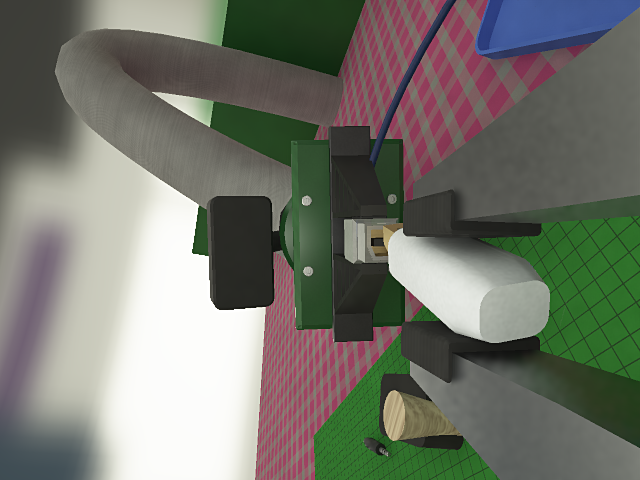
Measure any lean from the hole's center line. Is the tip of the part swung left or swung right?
It's swung left.

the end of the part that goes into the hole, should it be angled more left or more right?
right

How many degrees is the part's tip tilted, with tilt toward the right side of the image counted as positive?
-7°

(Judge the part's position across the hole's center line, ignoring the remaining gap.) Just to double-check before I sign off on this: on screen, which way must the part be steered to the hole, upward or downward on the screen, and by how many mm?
Downward, 2.2 mm

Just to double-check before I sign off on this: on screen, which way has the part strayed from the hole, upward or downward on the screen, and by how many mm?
Upward, 2.2 mm

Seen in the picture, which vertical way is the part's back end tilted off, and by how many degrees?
Down, 12°

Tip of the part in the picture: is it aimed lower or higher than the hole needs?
higher

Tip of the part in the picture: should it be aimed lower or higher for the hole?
lower

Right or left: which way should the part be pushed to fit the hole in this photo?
It should be pushed to the right.

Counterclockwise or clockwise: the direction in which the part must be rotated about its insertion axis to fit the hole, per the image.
clockwise

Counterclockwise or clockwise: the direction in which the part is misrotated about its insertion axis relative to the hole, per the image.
counterclockwise
